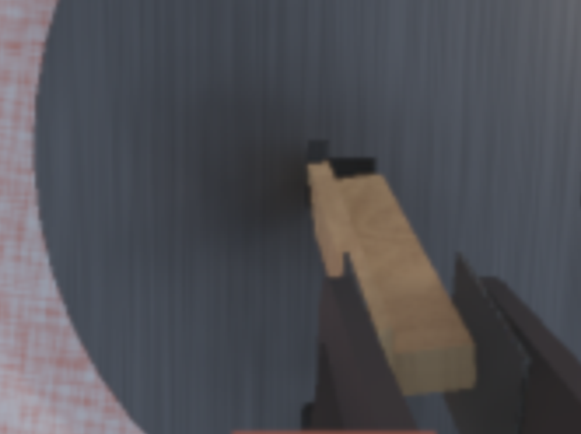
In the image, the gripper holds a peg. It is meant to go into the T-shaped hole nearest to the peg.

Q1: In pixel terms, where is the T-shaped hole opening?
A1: (341, 173)
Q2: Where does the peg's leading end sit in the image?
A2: (347, 194)
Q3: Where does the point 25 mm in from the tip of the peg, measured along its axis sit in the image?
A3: (367, 242)
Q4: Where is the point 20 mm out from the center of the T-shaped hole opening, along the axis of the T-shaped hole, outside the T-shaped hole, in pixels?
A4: (356, 188)
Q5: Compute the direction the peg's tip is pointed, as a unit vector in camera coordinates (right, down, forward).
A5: [0.00, -0.36, 0.93]
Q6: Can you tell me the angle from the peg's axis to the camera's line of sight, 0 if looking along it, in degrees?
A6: 21
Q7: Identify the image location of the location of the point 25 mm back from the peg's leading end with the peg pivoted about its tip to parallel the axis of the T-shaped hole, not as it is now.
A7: (368, 217)
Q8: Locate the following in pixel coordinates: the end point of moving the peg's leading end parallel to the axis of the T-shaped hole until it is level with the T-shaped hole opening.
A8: (338, 184)
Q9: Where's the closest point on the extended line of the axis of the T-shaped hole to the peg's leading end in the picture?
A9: (350, 182)
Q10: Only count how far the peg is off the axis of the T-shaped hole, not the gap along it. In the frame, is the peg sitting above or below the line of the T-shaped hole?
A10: Below
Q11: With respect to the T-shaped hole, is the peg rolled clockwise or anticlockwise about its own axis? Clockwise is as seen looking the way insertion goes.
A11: anticlockwise
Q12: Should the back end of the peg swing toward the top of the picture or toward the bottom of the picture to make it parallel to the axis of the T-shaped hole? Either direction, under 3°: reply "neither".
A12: up
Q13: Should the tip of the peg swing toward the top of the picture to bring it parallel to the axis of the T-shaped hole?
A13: no
